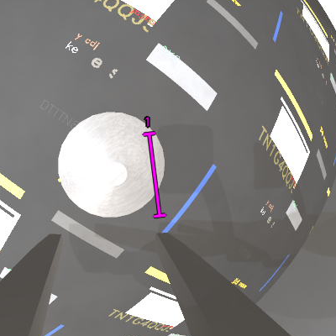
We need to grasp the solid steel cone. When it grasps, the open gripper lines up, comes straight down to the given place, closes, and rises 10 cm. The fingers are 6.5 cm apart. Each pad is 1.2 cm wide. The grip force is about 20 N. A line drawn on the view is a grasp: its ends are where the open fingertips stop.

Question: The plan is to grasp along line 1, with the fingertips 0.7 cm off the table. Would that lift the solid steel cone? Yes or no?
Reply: No
